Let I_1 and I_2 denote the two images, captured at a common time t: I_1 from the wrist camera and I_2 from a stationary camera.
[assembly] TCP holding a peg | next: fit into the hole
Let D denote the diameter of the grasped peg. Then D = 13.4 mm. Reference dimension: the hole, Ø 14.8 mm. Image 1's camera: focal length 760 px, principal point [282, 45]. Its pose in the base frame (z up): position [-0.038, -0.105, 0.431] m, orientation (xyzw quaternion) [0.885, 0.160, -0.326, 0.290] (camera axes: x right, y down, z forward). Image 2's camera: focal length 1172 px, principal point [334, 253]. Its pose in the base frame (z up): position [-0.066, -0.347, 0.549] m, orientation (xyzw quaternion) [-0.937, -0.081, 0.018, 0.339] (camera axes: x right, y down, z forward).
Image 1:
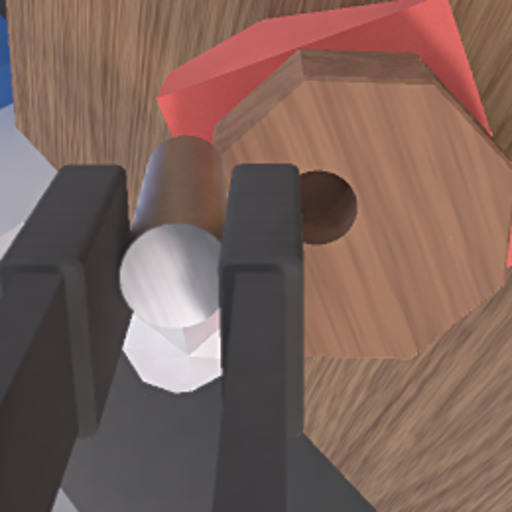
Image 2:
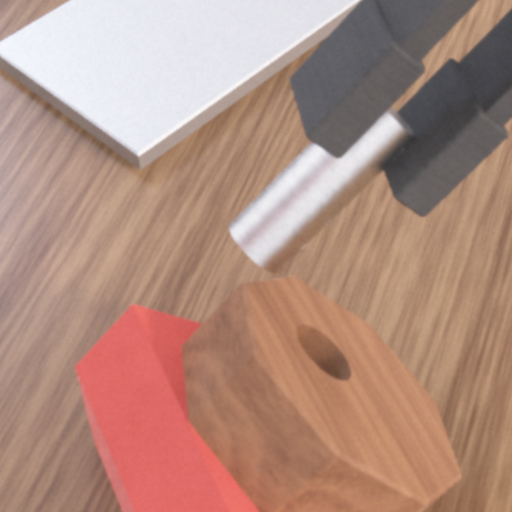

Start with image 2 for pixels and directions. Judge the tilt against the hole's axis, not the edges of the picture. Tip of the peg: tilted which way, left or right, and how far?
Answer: 2° to the left
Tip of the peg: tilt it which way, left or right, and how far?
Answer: 2° to the right
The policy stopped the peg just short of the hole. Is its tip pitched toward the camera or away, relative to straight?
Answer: Its tip is pitched toward the camera.
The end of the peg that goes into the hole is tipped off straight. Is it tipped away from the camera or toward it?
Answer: toward
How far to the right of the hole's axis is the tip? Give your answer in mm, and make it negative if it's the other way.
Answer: -25
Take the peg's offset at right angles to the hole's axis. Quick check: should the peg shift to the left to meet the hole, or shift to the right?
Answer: It should shift to the right.
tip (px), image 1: [185, 173]
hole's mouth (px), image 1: [317, 208]
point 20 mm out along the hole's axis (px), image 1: [324, 265]
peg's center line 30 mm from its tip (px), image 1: [179, 247]
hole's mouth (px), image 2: [324, 352]
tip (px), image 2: [253, 248]
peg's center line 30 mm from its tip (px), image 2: [361, 142]
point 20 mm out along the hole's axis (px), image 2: [391, 286]
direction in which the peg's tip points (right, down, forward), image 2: [-0.71, 0.68, 0.21]
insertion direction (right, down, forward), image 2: [-0.66, 0.67, 0.32]
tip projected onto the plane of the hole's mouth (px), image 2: [231, 271]
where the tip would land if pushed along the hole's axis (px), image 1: [190, 158]
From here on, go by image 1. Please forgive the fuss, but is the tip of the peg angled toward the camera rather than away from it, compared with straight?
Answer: No
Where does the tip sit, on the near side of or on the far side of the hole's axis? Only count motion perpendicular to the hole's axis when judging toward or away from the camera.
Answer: near side
